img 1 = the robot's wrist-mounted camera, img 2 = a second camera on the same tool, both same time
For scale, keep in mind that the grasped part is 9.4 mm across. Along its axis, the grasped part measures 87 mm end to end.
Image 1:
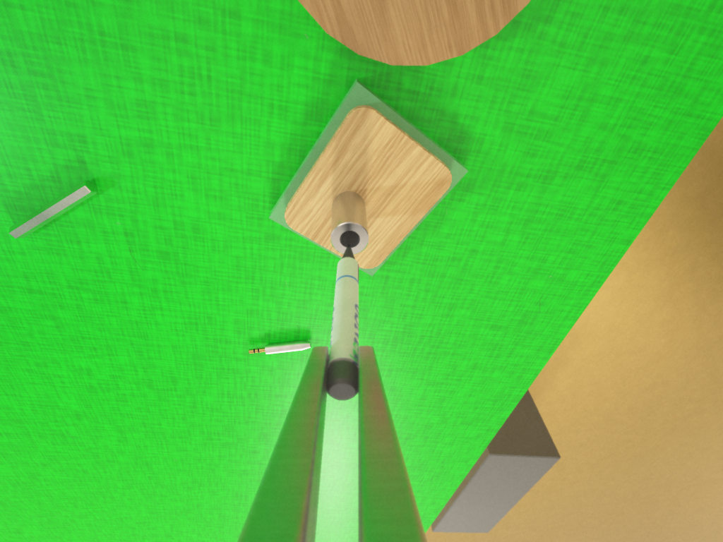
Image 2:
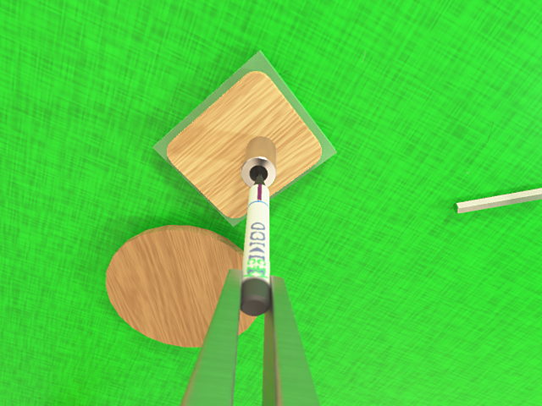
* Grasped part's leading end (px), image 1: (349, 244)
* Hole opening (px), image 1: (349, 239)
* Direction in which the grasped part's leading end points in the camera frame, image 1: [-0.01, -0.54, 0.84]
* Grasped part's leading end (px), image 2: (260, 173)
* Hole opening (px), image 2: (258, 173)
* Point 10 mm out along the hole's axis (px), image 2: (257, 182)
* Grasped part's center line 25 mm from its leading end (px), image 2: (258, 198)
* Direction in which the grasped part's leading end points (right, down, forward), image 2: [-0.01, -0.54, 0.84]
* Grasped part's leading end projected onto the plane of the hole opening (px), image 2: (260, 171)
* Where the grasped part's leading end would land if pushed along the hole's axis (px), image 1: (348, 242)
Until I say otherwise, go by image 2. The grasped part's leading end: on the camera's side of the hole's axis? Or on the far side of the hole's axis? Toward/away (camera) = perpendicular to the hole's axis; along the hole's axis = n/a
Camera's side
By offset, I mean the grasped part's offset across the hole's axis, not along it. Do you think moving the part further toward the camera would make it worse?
Yes
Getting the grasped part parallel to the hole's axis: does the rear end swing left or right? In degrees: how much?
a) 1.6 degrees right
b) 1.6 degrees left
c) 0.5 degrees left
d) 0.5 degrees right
b
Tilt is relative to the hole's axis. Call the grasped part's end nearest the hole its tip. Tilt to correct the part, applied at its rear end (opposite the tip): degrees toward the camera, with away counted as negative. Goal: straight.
4.0°
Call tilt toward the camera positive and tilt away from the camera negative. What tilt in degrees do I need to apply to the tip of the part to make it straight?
-4.0°
